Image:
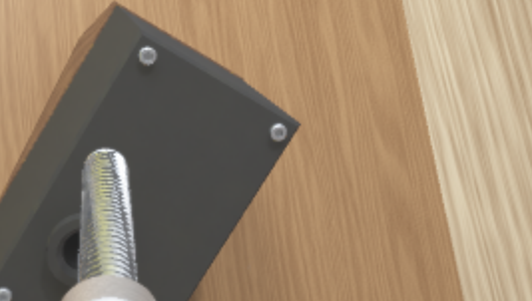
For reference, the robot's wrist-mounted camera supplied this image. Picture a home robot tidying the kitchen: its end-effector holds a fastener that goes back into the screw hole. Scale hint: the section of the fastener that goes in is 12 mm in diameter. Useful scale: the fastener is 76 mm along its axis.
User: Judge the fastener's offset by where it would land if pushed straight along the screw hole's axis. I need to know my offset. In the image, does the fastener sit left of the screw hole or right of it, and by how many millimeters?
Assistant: Right of it, 10.1 mm
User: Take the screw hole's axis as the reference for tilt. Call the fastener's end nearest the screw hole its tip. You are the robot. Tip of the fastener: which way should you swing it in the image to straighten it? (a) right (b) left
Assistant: b
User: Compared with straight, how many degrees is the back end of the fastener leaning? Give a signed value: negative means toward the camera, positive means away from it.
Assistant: +5°
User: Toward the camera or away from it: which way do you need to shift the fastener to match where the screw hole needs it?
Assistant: Away
